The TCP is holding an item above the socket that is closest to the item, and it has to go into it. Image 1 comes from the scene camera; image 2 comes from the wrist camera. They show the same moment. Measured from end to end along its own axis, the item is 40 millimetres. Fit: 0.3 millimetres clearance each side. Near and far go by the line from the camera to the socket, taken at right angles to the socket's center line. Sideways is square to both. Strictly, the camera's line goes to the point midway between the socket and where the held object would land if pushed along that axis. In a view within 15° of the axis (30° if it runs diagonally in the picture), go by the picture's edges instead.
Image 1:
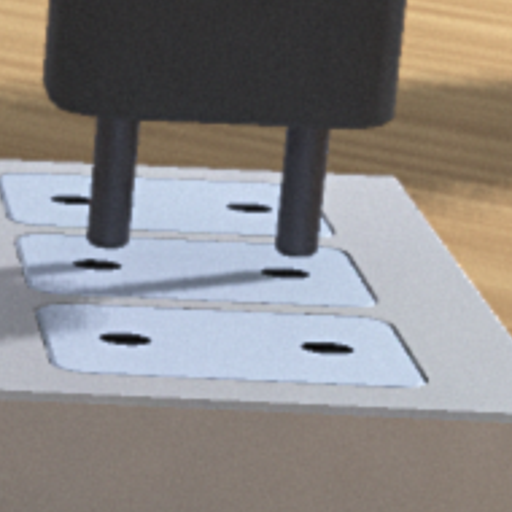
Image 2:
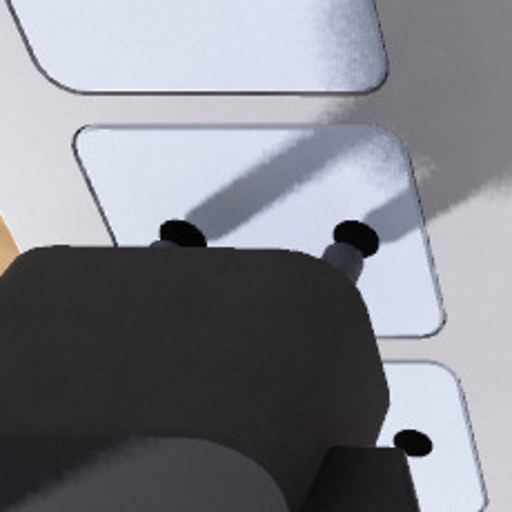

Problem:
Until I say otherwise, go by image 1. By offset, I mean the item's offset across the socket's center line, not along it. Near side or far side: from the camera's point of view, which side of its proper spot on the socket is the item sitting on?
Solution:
Far side
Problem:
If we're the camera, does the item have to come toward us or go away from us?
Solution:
toward us
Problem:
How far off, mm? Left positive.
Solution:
-0.8 mm
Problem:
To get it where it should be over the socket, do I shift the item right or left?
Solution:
left
